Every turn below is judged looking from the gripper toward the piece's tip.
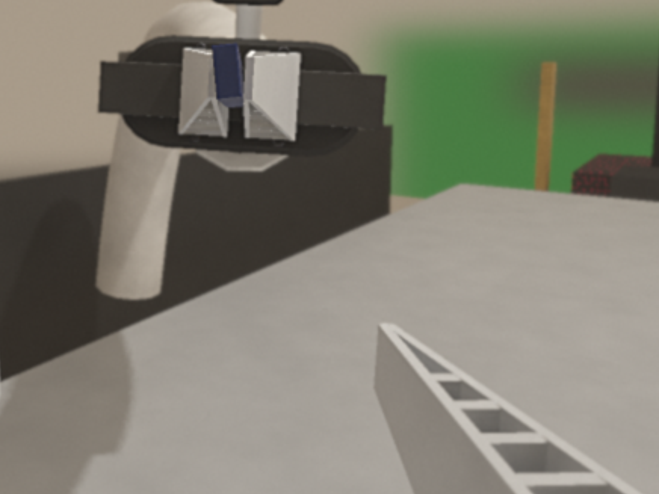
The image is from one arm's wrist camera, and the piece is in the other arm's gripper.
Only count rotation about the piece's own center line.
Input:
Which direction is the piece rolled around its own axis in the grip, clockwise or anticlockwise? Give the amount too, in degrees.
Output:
Clockwise, 9 degrees
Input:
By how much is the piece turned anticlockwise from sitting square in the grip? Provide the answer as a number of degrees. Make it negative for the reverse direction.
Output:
-9
